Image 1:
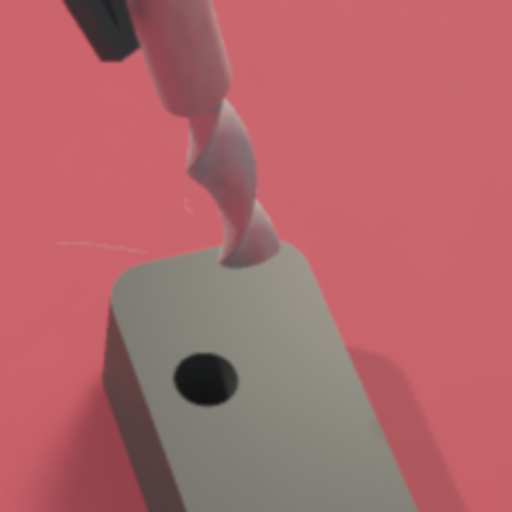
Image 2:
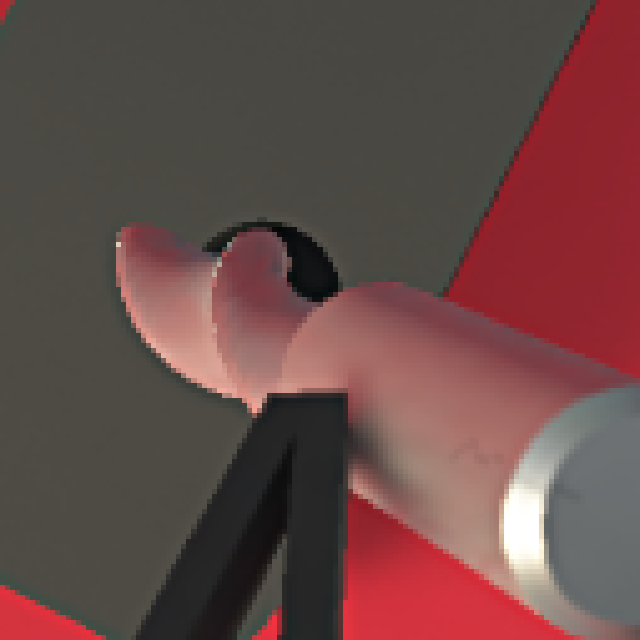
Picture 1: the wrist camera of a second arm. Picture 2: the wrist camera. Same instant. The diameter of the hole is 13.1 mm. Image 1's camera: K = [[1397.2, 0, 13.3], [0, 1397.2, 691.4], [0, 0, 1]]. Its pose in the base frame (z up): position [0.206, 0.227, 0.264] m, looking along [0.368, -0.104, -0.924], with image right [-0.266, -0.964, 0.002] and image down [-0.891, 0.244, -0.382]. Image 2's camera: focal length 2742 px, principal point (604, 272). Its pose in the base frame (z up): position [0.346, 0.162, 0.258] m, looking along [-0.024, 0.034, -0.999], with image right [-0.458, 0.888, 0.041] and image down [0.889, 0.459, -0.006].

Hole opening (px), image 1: (205, 379)
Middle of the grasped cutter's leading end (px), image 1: (249, 254)
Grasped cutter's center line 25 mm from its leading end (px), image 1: (223, 173)
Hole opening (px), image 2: (262, 298)
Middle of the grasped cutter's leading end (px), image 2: (180, 278)
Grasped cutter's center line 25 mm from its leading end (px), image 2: (272, 327)
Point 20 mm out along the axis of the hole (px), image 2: (240, 299)
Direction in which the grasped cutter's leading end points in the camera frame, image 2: [-0.37, -0.12, 0.92]
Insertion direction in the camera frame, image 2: [-0.04, 0.01, 1.00]
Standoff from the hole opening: 36.7 mm
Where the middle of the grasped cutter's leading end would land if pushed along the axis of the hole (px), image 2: (230, 280)
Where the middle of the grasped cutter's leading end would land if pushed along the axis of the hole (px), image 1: (220, 376)
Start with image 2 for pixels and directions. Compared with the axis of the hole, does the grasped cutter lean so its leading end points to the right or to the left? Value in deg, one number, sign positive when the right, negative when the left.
-19
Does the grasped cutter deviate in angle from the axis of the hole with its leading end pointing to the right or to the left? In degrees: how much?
19° left
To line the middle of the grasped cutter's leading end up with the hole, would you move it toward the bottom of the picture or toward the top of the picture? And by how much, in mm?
1.6 mm down
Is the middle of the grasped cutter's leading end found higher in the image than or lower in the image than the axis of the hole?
Higher
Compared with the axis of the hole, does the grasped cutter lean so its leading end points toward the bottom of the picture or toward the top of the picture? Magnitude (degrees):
7° up
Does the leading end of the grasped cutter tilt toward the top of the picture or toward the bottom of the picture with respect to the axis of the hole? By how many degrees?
7° up
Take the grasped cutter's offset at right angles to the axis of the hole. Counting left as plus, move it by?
-2.6 mm
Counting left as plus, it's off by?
2.6 mm
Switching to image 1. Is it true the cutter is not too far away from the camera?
No
